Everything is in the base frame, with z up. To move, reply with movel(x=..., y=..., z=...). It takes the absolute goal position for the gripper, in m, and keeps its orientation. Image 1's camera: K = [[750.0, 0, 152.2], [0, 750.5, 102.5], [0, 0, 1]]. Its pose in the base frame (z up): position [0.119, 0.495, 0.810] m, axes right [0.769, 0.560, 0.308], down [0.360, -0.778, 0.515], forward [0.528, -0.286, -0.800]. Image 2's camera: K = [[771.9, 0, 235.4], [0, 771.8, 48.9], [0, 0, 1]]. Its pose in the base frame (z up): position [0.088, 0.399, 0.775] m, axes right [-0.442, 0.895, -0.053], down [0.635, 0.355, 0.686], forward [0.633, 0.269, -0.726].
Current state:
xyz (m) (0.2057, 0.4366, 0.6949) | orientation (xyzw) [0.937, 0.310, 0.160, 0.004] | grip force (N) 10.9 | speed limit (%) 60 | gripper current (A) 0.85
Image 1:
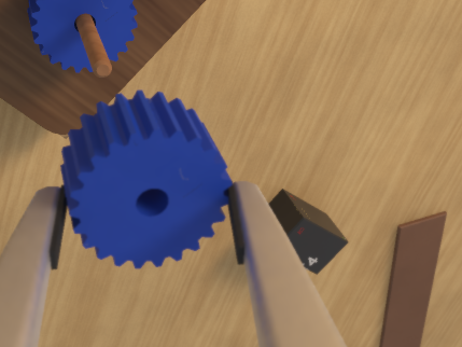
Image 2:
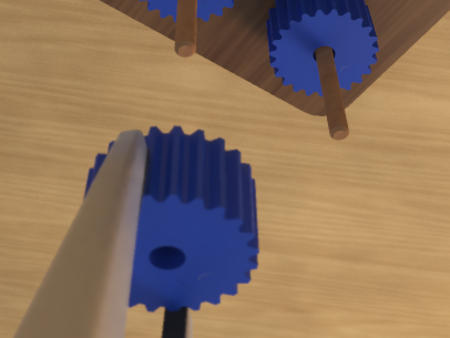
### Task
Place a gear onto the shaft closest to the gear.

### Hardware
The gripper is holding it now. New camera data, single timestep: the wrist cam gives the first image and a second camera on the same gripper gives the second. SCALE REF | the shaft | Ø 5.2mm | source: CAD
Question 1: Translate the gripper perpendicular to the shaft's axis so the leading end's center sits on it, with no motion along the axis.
movel(x=0.2044, y=0.4377, z=0.6947)
